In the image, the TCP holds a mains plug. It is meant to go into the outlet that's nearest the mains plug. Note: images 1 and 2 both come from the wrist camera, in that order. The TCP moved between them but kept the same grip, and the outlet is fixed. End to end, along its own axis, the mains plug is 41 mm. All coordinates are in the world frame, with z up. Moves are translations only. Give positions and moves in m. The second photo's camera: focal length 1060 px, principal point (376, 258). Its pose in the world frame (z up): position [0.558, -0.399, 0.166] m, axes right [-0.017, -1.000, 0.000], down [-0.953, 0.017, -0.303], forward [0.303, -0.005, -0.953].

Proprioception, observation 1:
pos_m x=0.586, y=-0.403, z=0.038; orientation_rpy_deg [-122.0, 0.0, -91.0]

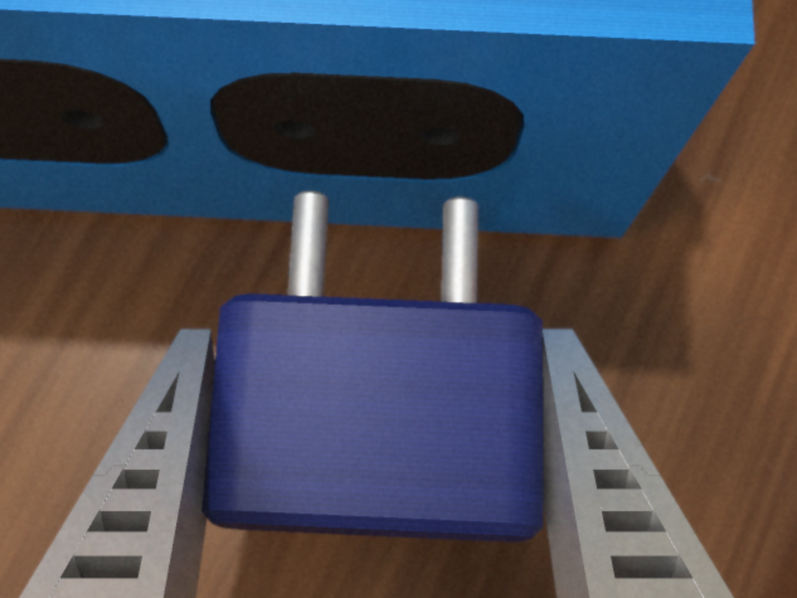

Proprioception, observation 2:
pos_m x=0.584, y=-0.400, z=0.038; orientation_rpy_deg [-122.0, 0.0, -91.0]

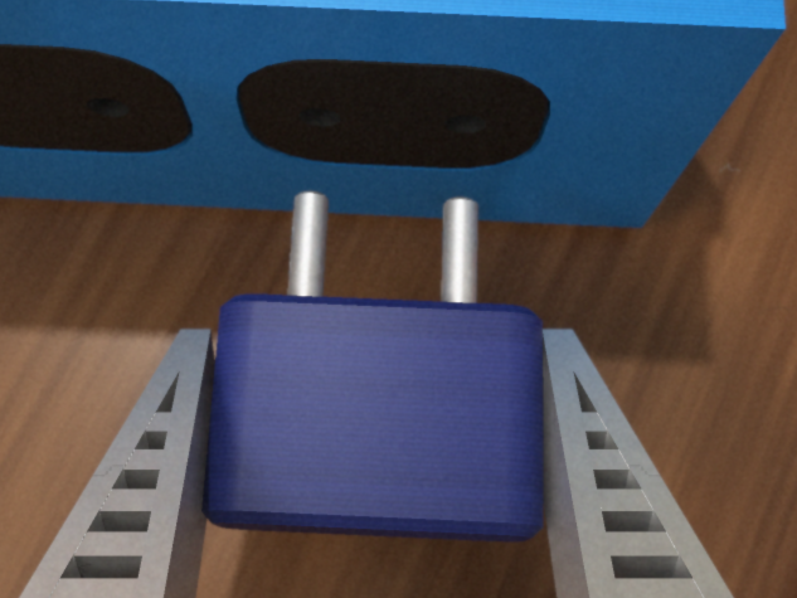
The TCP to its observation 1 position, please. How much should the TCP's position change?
x=0.002, y=-0.003, z=0.000
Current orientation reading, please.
[-122.0, 0.0, -91.0]
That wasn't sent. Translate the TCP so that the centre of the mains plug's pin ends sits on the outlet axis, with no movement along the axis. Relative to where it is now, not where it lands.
x=0.000, y=0.000, z=0.000
